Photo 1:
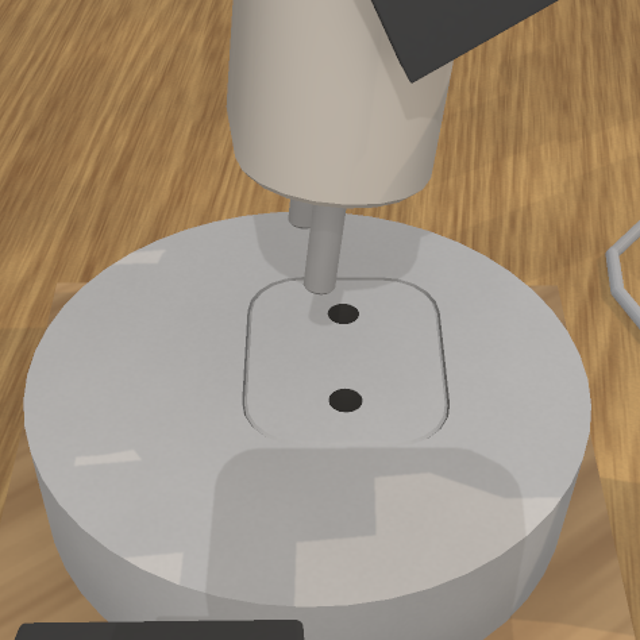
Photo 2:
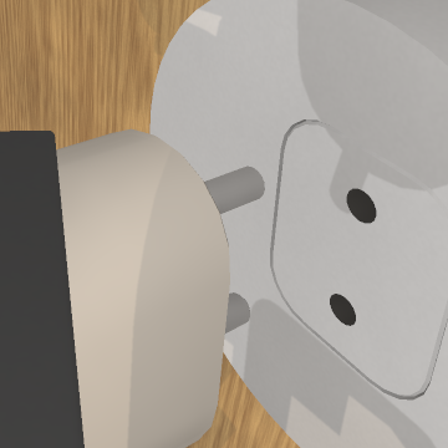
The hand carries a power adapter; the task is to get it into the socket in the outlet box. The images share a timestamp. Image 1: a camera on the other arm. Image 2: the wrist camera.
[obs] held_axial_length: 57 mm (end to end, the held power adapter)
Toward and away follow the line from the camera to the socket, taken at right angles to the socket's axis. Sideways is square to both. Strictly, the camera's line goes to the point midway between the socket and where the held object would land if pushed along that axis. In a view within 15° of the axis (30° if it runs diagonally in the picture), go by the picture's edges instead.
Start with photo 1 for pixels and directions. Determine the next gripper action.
Swing the power adapter's back end 5° left and 9° towards the camera, pivoting on its tip. Roll it 7° clockwise, as seen from its back end. Move the power adapter 5.5 mm right and 5.4 mm towards the camera. Then slide it straight in.
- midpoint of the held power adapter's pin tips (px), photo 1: [310, 254]
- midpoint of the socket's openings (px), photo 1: [344, 355]
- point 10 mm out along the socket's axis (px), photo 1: [347, 302]
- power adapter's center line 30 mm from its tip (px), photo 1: [336, 35]
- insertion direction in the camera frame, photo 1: [0.02, 0.64, 0.77]
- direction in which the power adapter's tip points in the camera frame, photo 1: [-0.08, 0.75, 0.66]
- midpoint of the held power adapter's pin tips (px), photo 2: [246, 246]
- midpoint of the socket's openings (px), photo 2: [351, 260]
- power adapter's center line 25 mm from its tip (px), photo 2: [96, 312]
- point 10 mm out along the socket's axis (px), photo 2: [295, 289]
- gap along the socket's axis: 14.0 mm
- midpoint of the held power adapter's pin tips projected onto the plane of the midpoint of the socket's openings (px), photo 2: [326, 207]
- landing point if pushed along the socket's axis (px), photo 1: [308, 330]
